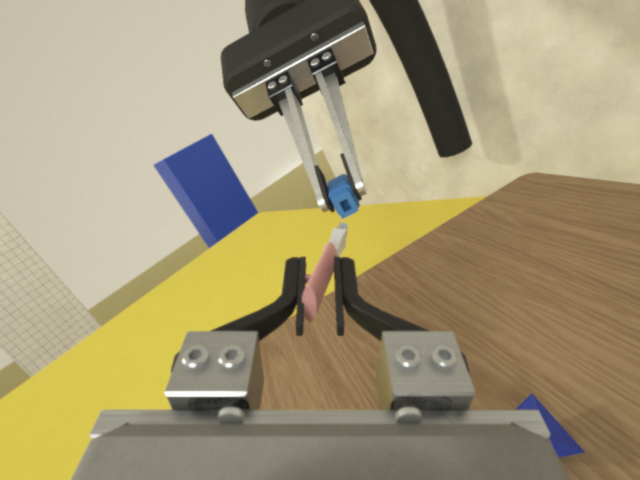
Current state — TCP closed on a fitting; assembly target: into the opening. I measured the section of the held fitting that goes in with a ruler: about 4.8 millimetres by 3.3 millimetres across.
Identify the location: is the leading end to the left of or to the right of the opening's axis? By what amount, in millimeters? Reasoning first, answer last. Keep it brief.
Leading end at (343, 228), opening at (345, 205)
Gap along the axis ≈ 26.9 mm
Pushed straight in, it lands at (340, 209)
Its miss has a component of 6.0 px left
Scale that way ≈ 2.12 px/mm
Offset = 6.0 / 2.12 = 2.8 mm
Final answer: left, 2.8 mm

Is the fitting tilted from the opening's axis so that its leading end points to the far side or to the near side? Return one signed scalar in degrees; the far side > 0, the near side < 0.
-5

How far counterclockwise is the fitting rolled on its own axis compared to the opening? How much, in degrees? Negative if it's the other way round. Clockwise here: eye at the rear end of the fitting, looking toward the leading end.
-28

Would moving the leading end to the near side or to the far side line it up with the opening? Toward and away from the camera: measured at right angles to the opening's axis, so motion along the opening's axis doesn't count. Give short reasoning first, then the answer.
Leading end at (343, 228), opening at (345, 205)
Gap along the axis ≈ 26.9 mm
Pushed straight in, it lands at (340, 209)
Its miss has a component of 2.9 px to the far side
Scale that way ≈ 2.04 px/mm
Offset = 2.9 / 2.04 = 1.4 mm
Final answer: near side

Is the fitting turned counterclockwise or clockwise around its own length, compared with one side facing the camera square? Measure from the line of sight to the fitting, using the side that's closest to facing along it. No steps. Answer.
counterclockwise

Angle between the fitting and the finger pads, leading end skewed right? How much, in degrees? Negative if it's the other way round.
14

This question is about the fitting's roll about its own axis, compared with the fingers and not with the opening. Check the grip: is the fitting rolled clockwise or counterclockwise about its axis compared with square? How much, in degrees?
counterclockwise, 1°

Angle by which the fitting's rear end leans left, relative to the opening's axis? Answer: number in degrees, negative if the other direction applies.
16

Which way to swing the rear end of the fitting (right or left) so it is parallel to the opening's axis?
right
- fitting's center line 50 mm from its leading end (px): (310, 303)
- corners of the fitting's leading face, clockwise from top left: (339, 222), (348, 223), (347, 233), (339, 232)
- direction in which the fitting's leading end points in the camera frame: [0.25, -0.46, 0.85]
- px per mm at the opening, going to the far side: 2.0
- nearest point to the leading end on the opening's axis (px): (349, 223)
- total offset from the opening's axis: 3.1 mm
